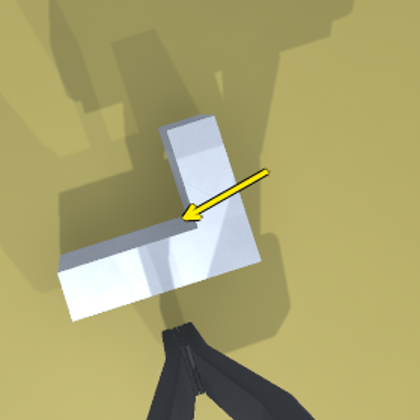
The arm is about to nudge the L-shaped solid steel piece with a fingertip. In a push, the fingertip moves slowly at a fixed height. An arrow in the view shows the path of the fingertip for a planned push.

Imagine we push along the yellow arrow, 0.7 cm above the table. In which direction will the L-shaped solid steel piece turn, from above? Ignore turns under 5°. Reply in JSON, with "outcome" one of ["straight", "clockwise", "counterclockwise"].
{"outcome": "straight"}
